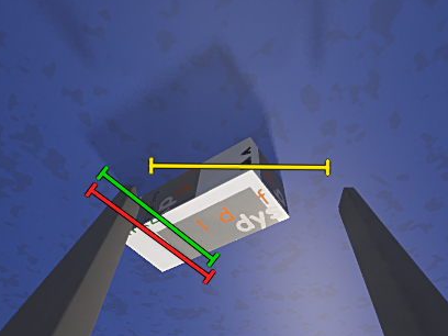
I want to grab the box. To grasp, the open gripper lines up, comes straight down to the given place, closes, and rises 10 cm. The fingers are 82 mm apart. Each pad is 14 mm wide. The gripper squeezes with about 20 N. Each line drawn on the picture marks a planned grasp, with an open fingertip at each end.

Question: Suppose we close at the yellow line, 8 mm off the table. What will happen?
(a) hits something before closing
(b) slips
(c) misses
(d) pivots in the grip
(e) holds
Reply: b
